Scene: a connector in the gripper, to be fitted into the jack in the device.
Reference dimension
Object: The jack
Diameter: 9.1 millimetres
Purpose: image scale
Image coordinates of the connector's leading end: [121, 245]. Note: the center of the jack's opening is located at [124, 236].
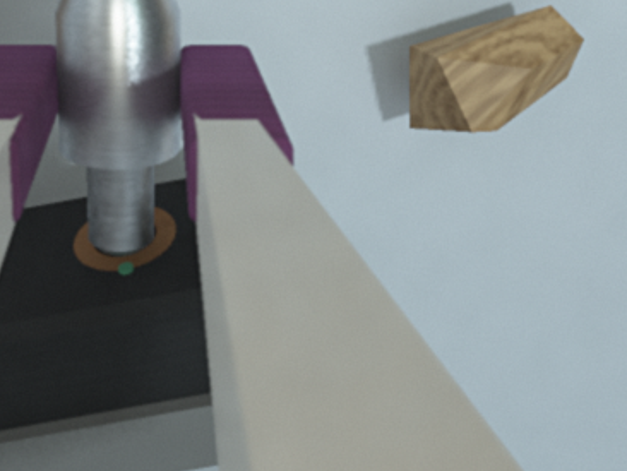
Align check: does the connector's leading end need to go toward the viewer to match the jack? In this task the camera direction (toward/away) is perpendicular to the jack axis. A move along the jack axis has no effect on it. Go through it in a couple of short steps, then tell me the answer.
Tip at [121, 245], jack at [124, 236]
Gap along the axis ≈ 2.3 mm
Pushed straight in, it lands at [124, 258]
Its miss has a component of 22.2 px toward the viewer
Scale that way ≈ 4.39 px/mm
Offset = 22.2 / 4.39 = 5.1 mm
Final answer: No

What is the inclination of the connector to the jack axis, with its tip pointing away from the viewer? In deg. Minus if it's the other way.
-9

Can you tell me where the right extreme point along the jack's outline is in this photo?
[156, 227]

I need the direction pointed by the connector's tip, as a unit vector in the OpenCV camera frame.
[0.00, 0.96, 0.28]
